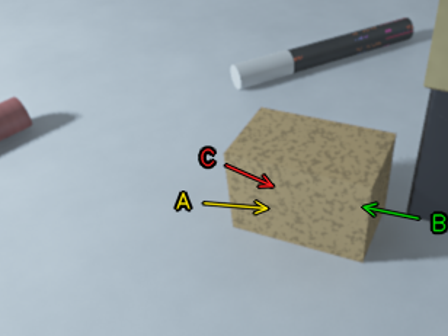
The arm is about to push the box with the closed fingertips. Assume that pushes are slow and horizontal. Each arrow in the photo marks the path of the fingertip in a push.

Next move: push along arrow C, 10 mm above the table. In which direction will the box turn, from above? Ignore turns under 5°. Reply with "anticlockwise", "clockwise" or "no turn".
no turn
